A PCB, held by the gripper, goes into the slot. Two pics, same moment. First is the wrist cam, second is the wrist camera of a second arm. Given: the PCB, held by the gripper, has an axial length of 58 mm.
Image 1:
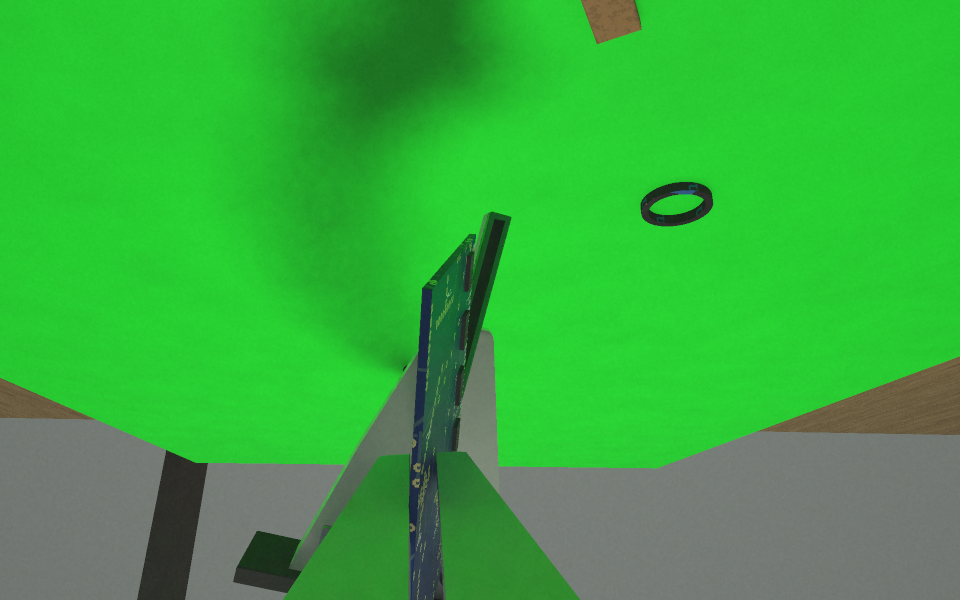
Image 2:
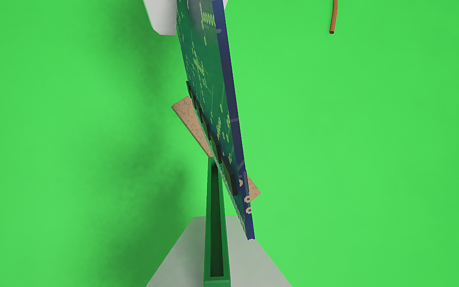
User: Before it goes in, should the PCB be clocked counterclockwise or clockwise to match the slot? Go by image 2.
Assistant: clockwise

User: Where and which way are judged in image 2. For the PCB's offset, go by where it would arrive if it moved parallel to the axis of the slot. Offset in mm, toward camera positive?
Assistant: 4.5 mm

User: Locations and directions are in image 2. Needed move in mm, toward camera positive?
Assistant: -4.5 mm

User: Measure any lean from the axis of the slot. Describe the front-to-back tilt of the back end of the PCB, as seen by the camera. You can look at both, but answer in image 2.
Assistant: Leaning toward the camera

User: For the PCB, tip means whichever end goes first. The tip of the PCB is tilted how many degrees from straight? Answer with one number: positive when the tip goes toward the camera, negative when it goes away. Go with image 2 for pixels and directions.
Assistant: -12°

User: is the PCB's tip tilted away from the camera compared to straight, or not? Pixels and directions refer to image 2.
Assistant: yes

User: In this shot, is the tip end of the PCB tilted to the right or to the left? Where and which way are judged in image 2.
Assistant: It's tilted to the right.

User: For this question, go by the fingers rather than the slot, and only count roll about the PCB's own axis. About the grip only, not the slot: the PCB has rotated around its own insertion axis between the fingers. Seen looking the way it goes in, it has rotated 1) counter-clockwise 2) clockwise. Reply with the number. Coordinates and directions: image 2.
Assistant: 2
